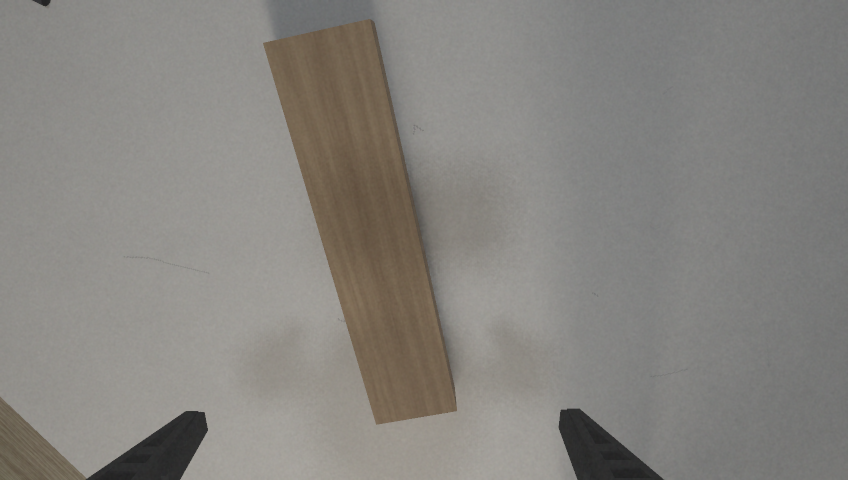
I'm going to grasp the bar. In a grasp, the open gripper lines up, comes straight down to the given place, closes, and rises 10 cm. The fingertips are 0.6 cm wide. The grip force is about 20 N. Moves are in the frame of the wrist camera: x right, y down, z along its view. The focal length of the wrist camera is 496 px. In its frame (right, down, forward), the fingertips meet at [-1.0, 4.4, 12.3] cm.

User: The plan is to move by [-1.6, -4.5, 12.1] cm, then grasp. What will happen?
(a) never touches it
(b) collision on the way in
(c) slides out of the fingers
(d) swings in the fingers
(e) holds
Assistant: e

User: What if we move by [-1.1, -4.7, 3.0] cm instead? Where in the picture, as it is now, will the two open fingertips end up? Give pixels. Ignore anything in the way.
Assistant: [214, 230] and [497, 229]
